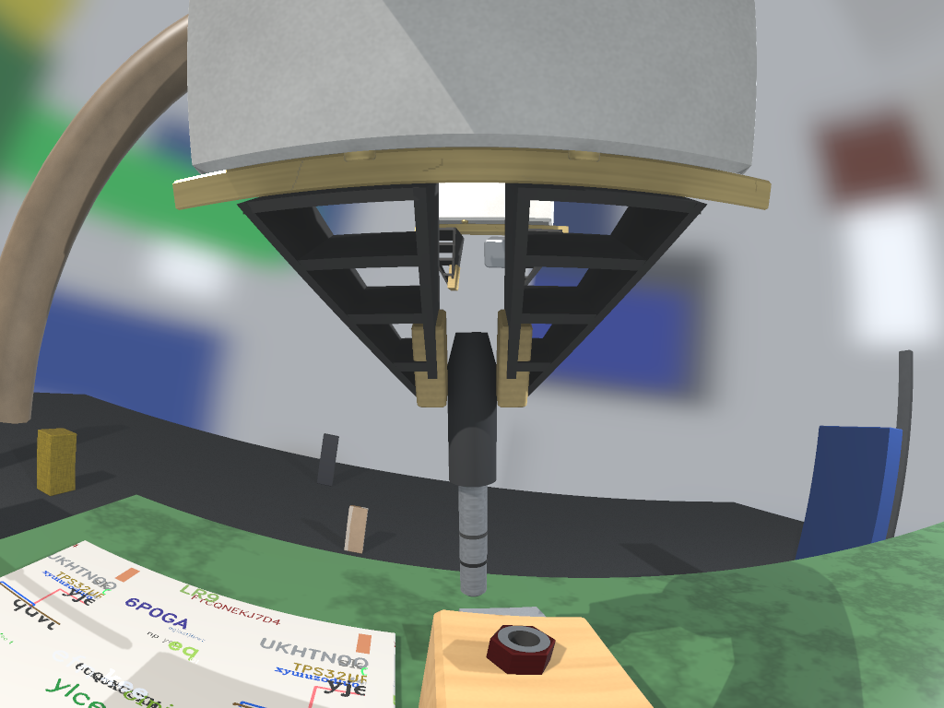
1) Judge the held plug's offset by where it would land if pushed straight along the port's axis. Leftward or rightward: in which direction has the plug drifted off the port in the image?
Leftward
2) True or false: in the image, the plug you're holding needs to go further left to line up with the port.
False
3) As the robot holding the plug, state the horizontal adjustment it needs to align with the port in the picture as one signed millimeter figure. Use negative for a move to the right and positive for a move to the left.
-13.5 mm
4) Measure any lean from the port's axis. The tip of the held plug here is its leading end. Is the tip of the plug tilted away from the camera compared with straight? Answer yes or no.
yes
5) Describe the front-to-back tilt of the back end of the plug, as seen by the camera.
Leaning toward the camera
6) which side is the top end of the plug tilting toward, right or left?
left
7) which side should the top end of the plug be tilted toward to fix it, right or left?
right
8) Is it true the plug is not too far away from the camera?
No
